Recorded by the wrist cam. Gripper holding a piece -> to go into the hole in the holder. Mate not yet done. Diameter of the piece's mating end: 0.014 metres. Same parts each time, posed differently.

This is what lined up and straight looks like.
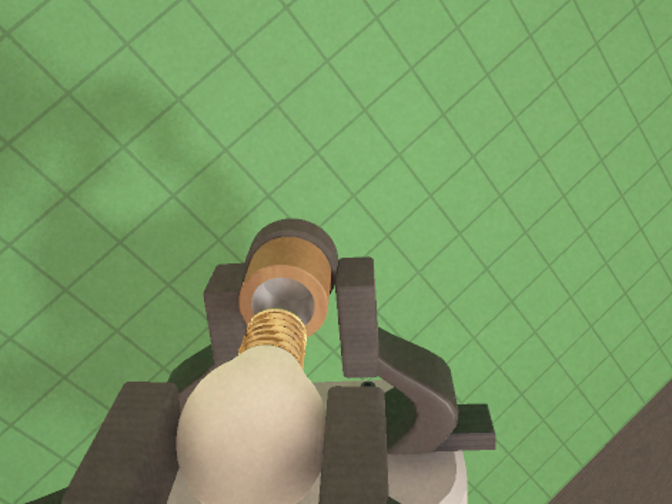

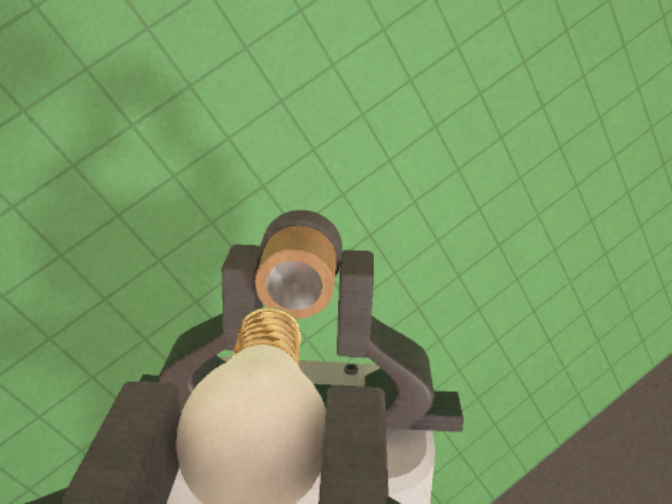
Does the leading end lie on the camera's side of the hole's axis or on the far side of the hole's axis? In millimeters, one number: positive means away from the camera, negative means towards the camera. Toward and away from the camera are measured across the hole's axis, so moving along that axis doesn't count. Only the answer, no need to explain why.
-6

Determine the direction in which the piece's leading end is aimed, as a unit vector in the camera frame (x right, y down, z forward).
[-0.01, -0.34, 0.94]

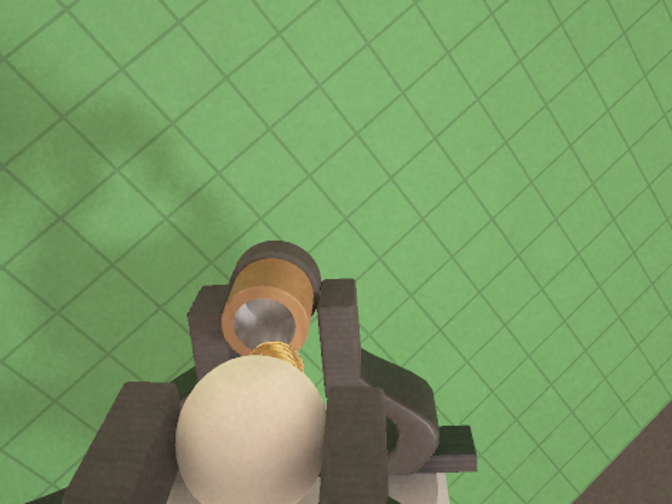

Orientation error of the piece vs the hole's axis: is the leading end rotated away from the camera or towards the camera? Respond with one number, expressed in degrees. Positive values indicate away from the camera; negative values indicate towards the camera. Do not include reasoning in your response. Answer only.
15

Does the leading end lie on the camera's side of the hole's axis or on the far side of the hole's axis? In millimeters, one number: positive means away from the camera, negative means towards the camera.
2

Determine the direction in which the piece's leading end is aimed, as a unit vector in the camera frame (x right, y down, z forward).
[0.01, -0.03, 1.00]

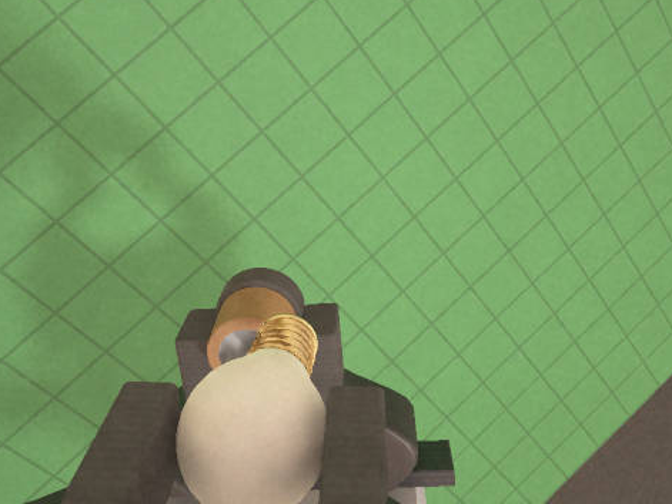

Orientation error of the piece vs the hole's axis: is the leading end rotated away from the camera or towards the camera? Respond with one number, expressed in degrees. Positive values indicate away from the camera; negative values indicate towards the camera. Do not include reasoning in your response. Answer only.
2

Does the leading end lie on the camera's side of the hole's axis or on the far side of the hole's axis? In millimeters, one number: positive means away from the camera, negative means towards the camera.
-18

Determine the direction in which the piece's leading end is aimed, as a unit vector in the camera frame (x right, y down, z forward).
[0.12, -0.28, 0.95]

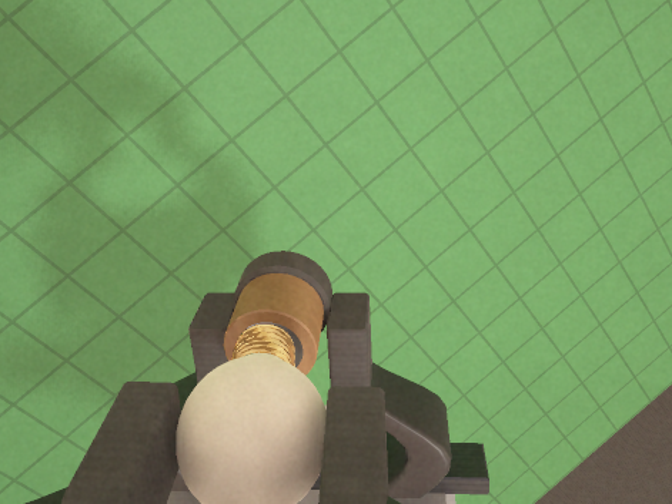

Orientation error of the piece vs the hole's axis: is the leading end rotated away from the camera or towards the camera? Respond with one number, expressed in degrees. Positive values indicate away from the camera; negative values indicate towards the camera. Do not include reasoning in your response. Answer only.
13

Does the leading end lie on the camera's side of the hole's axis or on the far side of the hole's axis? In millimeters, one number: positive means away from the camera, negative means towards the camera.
-1

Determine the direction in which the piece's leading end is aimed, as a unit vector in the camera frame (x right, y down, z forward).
[-0.06, -0.19, 0.98]

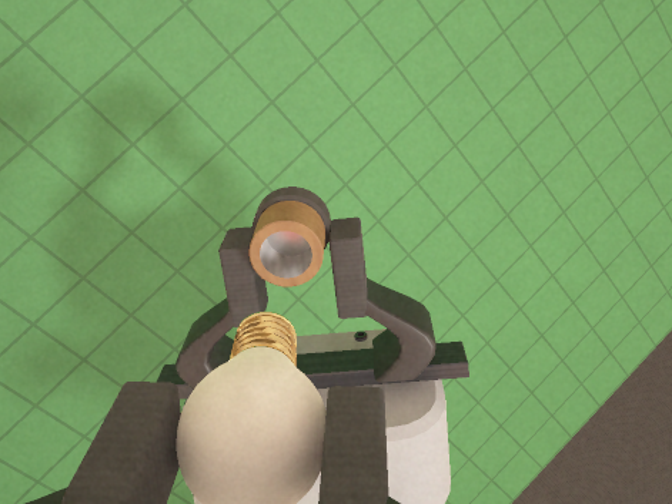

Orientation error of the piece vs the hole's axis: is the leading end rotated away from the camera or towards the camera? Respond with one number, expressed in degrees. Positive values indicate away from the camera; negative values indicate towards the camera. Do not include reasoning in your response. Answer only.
2

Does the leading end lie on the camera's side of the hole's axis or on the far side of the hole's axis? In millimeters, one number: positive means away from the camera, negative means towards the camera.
-2

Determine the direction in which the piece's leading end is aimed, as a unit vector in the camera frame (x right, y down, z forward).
[-0.05, -0.30, 0.95]

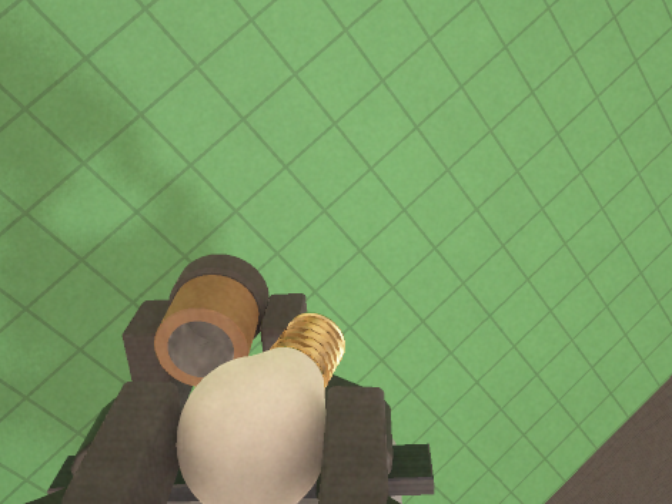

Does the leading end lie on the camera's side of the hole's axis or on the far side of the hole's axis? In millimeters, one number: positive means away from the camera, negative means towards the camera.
-12

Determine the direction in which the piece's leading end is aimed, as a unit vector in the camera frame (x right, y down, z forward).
[0.33, -0.30, 0.89]

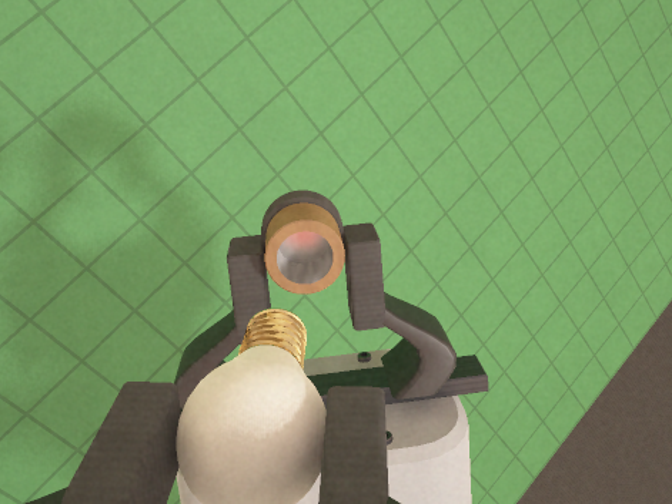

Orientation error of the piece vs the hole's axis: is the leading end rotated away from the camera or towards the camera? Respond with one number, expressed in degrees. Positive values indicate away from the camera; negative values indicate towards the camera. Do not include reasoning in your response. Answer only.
-5

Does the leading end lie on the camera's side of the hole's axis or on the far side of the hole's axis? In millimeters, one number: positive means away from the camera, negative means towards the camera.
5

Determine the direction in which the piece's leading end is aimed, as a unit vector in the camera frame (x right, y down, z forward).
[0.04, -0.33, 0.94]
